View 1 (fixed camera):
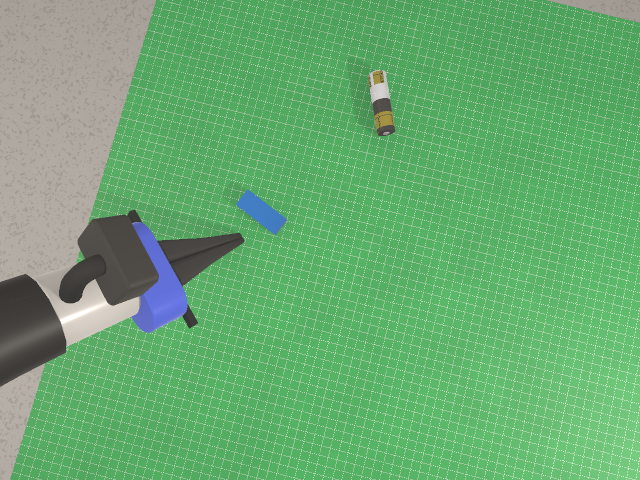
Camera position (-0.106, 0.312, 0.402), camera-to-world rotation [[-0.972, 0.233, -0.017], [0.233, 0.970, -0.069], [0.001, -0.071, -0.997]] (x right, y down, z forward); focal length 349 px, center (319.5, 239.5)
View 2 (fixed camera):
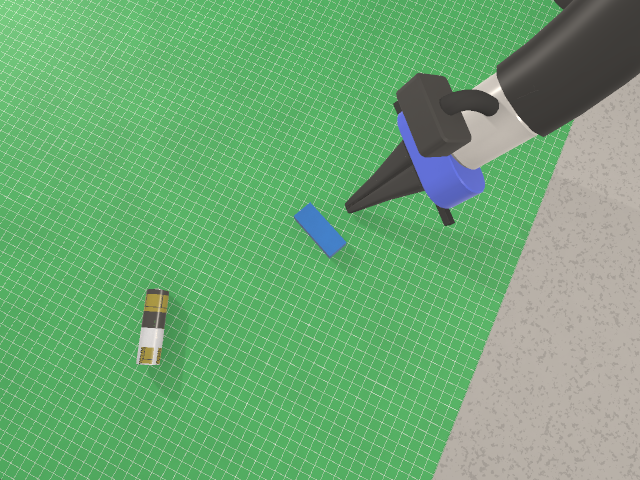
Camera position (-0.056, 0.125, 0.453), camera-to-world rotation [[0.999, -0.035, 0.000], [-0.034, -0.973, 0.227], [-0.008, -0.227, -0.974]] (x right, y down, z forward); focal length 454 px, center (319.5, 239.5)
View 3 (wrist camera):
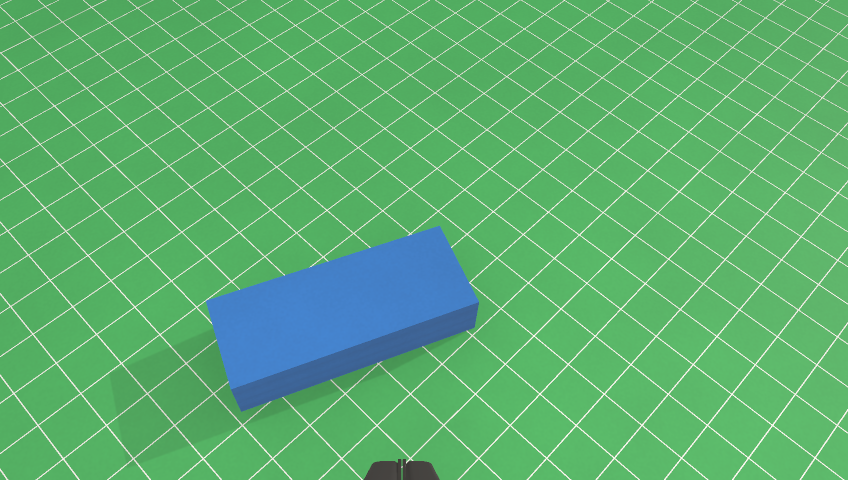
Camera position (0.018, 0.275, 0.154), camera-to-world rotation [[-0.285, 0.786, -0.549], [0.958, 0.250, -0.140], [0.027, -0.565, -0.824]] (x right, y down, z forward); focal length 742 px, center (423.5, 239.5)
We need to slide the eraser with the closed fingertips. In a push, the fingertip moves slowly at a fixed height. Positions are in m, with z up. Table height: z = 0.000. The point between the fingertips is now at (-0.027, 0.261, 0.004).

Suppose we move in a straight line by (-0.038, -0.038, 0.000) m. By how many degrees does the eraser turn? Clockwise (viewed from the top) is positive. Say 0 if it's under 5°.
46
